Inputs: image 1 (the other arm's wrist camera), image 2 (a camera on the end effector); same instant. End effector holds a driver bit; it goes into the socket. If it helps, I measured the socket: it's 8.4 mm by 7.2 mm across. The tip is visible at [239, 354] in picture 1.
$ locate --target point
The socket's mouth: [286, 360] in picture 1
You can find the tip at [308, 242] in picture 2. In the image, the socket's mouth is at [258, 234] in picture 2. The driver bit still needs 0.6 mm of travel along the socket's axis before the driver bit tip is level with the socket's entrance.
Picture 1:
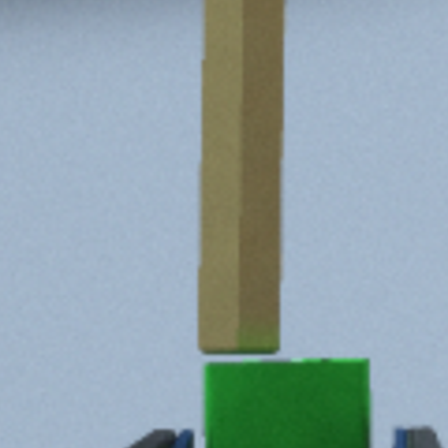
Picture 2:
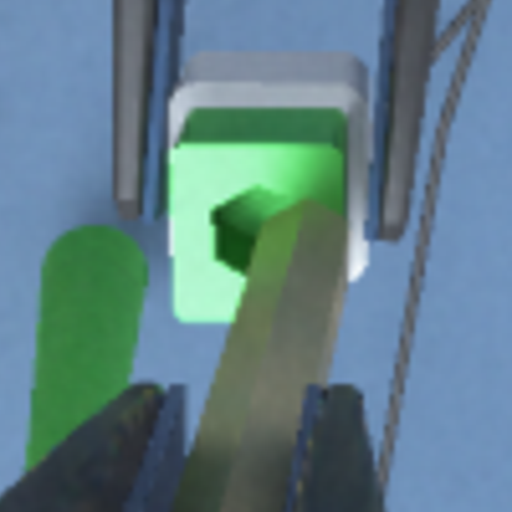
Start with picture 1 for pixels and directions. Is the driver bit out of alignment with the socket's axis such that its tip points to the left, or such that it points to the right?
Left

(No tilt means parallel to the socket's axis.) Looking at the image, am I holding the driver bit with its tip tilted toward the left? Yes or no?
Yes
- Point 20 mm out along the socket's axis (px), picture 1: [279, 119]
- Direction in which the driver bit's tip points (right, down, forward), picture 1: [-0.01, 1.00, -0.06]
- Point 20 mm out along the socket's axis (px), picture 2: [237, 333]
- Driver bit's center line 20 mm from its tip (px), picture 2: [281, 345]
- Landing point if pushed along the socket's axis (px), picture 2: [308, 239]
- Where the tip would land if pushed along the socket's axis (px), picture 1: [239, 362]
